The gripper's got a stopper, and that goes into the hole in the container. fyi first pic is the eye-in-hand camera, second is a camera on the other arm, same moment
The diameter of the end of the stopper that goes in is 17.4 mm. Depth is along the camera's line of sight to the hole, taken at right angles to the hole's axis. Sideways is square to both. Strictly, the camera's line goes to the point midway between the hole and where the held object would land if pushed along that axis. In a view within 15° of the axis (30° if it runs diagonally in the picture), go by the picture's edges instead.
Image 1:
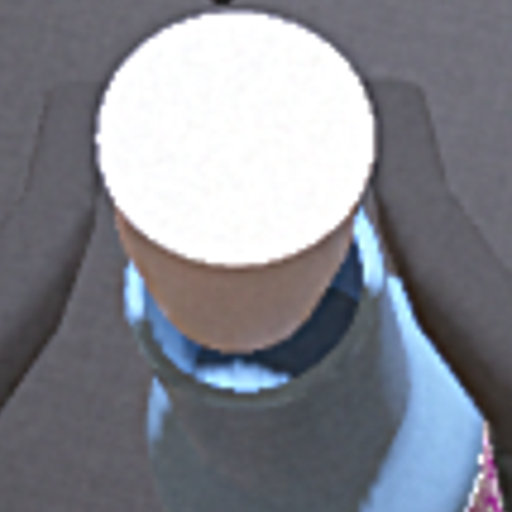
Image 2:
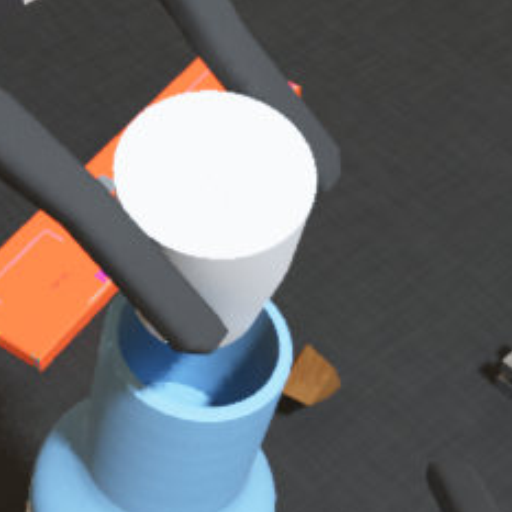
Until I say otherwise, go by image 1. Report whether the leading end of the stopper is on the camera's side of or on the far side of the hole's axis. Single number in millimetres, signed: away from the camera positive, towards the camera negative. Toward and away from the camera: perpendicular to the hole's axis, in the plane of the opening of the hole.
-1.6
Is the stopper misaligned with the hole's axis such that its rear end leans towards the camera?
Yes
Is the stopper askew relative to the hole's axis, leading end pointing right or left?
Left
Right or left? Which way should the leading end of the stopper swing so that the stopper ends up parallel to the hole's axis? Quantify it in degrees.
9° right
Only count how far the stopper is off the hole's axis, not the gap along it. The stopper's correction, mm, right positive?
0.7 mm
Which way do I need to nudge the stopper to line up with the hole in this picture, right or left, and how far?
Right, 0.7 mm
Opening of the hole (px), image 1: [251, 277]
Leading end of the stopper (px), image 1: [236, 266]
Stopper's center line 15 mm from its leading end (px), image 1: [235, 181]
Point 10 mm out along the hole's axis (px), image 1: [230, 226]
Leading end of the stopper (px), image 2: [196, 293]
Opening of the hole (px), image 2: [199, 337]
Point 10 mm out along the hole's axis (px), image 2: [215, 281]
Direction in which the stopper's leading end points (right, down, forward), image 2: [-0.04, 0.51, 0.86]
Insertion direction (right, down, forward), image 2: [-0.14, 0.62, 0.77]
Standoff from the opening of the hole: 6.4 mm
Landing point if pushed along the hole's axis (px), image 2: [186, 329]
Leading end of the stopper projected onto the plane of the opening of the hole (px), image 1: [250, 298]
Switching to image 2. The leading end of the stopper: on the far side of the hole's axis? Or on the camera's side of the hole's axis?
Far side
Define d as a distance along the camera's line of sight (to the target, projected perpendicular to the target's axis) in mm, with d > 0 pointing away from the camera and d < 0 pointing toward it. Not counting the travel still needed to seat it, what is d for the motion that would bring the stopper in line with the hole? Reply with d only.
-0.6
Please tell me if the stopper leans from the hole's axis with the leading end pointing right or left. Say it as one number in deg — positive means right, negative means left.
+3
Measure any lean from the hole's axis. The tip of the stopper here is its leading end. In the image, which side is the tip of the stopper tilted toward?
Right
